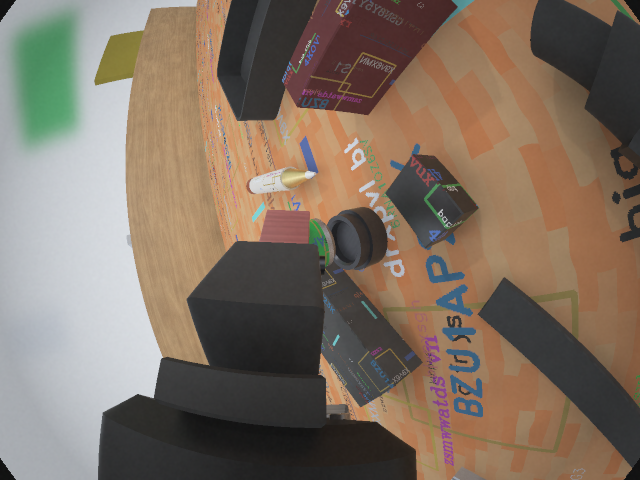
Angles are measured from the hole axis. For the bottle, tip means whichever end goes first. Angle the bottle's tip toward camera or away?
away
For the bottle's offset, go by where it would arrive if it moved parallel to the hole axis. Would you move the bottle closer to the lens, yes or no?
No
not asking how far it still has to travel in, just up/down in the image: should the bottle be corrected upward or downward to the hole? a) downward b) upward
a
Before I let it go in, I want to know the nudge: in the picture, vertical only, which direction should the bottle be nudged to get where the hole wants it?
Down
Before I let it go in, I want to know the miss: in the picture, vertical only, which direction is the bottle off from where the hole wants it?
Up
